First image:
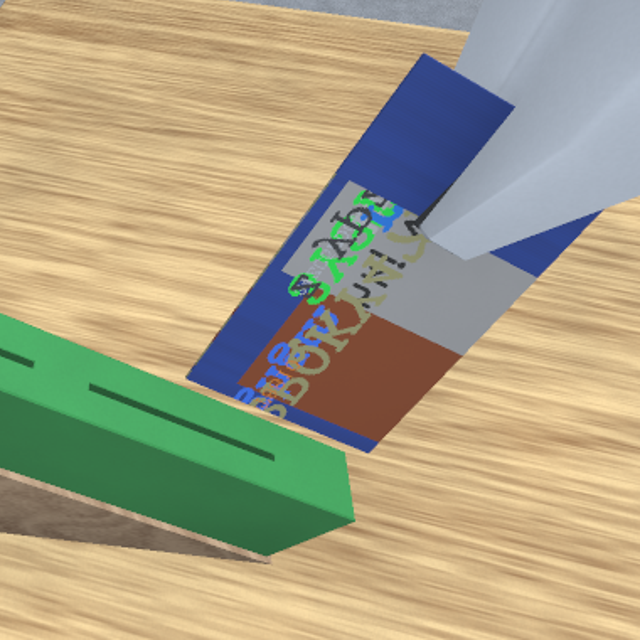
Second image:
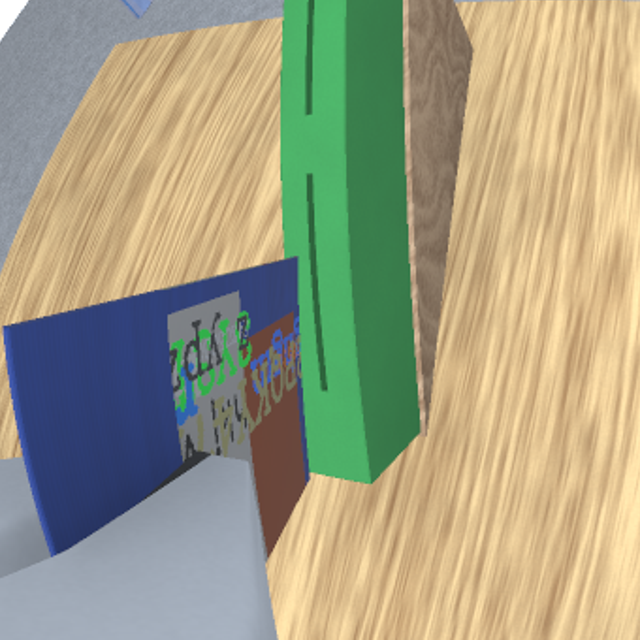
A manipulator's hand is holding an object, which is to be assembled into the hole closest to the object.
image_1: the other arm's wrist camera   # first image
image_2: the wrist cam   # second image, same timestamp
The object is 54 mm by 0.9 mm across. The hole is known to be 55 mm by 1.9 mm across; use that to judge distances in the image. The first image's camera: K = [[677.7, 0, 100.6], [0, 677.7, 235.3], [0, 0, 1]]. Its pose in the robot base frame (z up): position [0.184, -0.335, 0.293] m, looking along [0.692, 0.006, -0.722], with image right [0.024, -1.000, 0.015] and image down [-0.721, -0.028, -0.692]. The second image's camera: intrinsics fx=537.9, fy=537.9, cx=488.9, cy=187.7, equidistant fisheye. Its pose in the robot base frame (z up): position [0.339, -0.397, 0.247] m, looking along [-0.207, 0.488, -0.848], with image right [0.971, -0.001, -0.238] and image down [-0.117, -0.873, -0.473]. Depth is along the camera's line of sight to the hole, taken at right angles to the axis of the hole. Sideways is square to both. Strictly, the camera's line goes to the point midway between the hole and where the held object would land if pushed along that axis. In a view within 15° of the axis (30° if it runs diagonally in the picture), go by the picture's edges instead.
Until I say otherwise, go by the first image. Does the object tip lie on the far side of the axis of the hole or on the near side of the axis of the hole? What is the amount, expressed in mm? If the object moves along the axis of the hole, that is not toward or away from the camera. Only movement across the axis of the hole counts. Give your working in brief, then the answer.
The first image: tip at (279, 416), hole at (186, 423)
The second image: tip at (300, 373), hole at (314, 285)
Let g be the gap along the axis, d the offset away from the first image's camera, and s the offset downward in the first image
s ≈ 10.5 mm
In the first image it looks 20.0 mm out along the axis: 0.68 g + 0.73 d - 0.03 s = 20.0
In the second image it looks 9.3 mm out along the axis: 0.56 g - 0.38 d + 0.73 s = 9.3
Solving: g = 13.4 mm, d = 15.4 mm
=> Far side, 15.4 mm
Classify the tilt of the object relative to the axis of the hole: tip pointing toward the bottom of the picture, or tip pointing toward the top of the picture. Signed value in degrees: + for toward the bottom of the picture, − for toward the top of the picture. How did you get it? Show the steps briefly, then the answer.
Tip at (279, 416)
50 mm back along its center line: (412, 260)
If it were straight, that would be at (445, 317)
The difference has a component of 66.2 px toward the top of the picture
At about 5.14 px/mm, that's 66.2 / 5.14 = 12.9 mm
Its rear end leans asin(12.9 / 50) = 15° that way, so its tip points toward the bottom of the picture
=> +15
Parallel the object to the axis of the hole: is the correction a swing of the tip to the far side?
Yes
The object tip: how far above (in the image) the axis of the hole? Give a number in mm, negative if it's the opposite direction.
-10.5
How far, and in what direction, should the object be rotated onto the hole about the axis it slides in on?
2 degrees counterclockwise
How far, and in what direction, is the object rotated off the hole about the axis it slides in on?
2 degrees clockwise
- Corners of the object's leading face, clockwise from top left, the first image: (189, 379), (362, 449), (363, 452), (190, 381)
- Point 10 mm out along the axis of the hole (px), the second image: (291, 292)
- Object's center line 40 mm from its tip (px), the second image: (236, 440)
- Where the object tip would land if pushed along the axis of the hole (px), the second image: (329, 358)
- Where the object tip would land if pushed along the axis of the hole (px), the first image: (245, 437)
